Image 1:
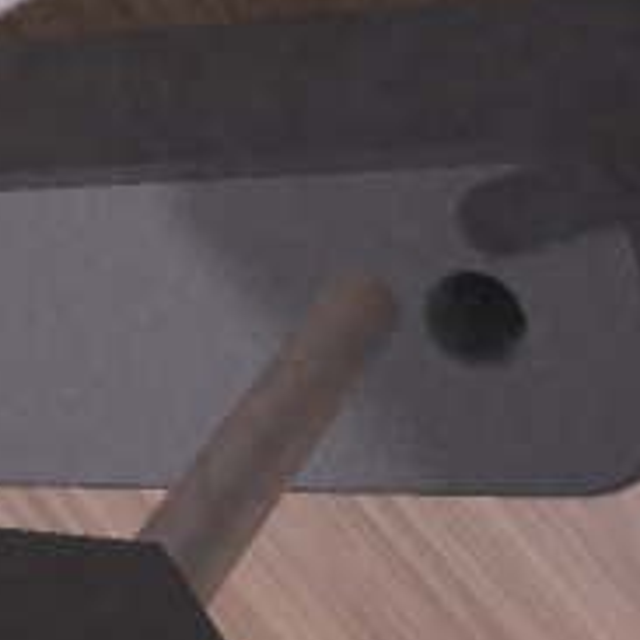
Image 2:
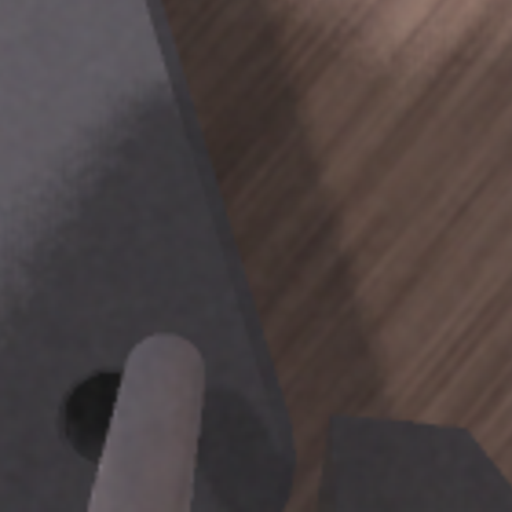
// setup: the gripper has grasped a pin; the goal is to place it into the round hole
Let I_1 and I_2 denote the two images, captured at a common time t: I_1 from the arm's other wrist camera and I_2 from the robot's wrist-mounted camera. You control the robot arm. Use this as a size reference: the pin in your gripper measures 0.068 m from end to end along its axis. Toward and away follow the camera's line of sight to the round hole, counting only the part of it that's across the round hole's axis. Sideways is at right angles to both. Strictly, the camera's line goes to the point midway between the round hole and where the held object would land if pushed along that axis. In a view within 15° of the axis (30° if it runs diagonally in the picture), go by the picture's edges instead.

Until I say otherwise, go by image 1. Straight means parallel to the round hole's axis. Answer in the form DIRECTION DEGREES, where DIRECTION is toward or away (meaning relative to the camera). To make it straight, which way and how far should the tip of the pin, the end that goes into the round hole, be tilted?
away 5
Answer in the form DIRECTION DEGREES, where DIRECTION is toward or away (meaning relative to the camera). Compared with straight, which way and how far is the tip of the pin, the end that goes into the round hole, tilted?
toward 5
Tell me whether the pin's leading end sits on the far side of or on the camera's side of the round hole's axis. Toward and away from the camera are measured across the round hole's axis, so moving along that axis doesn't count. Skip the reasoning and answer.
camera's side
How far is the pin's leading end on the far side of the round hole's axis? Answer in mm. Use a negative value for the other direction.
-1
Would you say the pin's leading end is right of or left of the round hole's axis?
left
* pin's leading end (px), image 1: [361, 307]
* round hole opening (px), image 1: [475, 319]
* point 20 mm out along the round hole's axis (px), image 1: [352, 497]
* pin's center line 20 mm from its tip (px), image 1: [204, 525]
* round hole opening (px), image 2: [109, 420]
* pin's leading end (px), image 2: [165, 374]
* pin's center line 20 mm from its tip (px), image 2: [143, 486]
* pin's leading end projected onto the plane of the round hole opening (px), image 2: [159, 341]
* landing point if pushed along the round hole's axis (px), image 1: [405, 253]
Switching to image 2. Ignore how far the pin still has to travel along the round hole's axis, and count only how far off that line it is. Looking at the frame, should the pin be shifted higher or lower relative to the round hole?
Lower
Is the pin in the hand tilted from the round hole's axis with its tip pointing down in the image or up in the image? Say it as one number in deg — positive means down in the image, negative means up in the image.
+1
